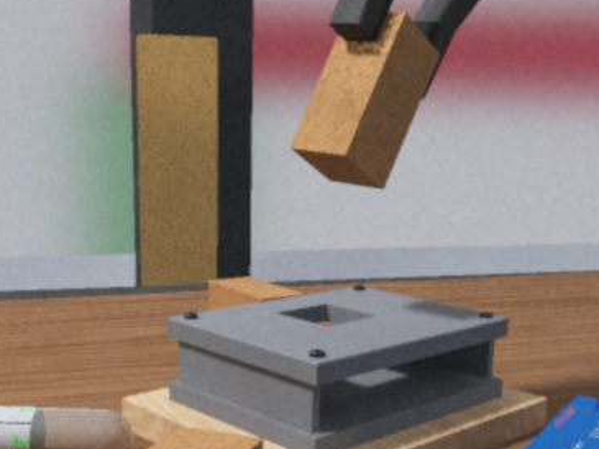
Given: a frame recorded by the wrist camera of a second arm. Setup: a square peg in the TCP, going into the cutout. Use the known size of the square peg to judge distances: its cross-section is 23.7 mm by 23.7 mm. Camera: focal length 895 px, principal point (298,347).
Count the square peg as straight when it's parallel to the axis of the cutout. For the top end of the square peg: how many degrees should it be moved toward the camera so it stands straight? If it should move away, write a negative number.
+21°
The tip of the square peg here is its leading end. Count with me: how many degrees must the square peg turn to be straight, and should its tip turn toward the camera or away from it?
21 degrees, away from the camera.
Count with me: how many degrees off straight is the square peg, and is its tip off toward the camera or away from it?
21 degrees, toward the camera.
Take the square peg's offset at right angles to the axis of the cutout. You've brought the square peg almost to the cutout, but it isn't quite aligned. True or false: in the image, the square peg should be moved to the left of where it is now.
True
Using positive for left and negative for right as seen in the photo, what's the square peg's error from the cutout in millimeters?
-1.8 mm
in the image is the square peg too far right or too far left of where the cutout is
too far right
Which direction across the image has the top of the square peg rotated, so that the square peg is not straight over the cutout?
Right
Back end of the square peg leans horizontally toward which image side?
Right
